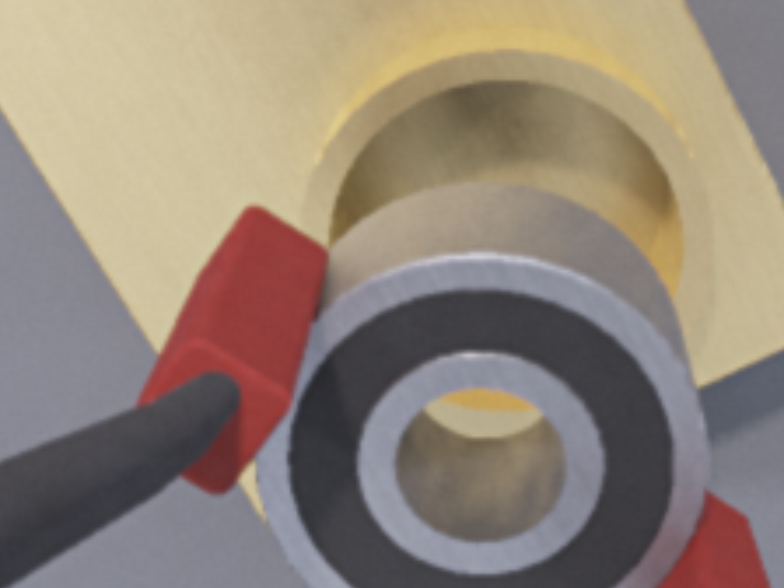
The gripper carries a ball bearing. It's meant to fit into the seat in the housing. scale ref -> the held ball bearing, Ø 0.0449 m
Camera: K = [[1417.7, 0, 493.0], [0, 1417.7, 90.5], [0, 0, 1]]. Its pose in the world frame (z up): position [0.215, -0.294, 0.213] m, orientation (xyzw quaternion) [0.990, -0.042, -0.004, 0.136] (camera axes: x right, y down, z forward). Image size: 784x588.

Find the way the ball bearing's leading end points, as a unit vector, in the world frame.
[0.02, 0.00, -1.00]

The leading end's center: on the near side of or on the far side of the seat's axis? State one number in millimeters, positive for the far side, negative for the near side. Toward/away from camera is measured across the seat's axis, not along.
4.0

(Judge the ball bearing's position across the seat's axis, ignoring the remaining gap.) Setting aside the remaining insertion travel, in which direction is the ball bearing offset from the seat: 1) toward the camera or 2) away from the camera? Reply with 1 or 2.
2

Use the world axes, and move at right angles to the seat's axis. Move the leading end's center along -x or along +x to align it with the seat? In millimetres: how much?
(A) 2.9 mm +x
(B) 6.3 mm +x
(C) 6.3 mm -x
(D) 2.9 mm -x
A

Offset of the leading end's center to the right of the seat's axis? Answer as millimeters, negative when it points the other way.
-2.6

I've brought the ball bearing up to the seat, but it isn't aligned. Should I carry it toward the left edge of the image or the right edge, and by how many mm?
The right edge, 2.6 mm
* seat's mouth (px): [506, 251]
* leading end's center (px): [486, 370]
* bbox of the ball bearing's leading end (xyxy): [289, 182, 685, 544]
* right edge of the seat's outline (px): [683, 249]
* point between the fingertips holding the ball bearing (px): [479, 404]
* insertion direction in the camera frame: [0.00, -0.27, 0.96]
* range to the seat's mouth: 18.4 cm
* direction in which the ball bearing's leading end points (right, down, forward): [0.02, -0.27, 0.96]
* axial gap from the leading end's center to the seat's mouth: 25.3 mm
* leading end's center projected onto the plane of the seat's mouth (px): [486, 280]
